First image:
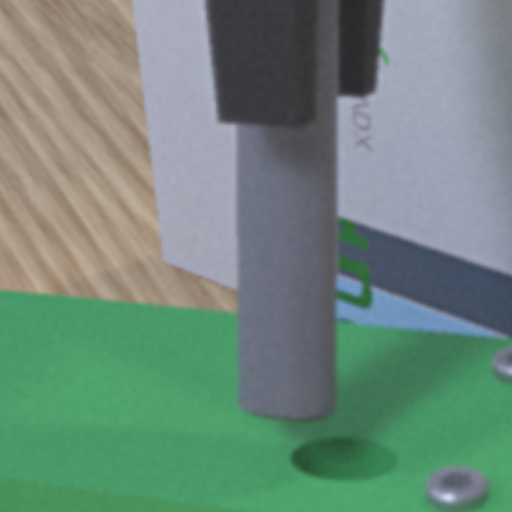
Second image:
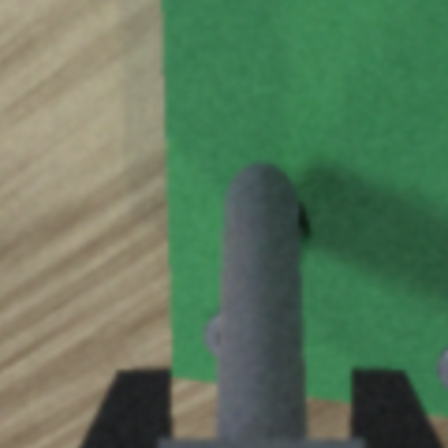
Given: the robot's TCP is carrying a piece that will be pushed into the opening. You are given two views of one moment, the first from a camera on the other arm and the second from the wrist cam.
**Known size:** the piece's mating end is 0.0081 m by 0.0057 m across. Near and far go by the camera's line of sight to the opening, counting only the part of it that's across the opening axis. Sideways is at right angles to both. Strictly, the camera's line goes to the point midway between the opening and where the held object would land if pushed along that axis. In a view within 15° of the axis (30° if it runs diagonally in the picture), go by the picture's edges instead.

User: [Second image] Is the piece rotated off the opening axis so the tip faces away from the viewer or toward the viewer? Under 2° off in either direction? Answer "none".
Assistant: Away
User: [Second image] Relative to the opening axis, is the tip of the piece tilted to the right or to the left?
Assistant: Left
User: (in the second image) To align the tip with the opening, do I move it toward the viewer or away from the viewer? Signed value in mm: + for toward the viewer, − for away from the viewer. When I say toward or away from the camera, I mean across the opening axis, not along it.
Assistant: -4.1
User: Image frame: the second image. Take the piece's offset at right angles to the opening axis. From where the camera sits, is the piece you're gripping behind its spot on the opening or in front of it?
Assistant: In front
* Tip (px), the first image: (287, 412)
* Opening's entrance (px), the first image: (343, 459)
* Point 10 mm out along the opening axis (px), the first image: (334, 347)
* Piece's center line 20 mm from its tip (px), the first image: (286, 162)
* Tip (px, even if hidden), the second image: (261, 205)
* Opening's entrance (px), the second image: (272, 231)
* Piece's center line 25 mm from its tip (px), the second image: (261, 400)
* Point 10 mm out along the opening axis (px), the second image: (241, 297)
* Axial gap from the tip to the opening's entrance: 3.7 mm
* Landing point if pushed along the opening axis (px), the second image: (272, 183)
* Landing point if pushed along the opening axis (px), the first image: (291, 452)
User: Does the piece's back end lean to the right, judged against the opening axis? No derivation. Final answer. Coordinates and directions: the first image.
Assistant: Yes
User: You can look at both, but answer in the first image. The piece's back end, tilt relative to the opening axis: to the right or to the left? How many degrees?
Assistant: Right, 5°
